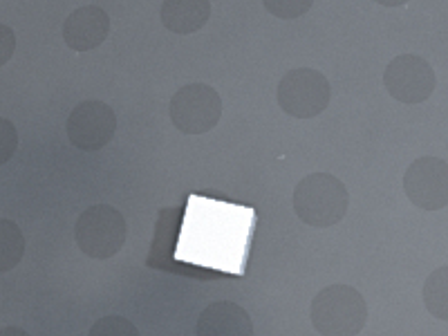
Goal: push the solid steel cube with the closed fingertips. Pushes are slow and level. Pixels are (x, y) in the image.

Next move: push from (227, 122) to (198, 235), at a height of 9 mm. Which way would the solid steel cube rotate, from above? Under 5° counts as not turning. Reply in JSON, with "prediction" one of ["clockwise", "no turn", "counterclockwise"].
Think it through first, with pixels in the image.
In the image, it goes mostly down.
The center of mass is at (217, 237).
The push's line passes left of the center of mass.
Pushing down, left of the center of mass, turns it counterclockwise.
Answer: {"prediction": "counterclockwise"}
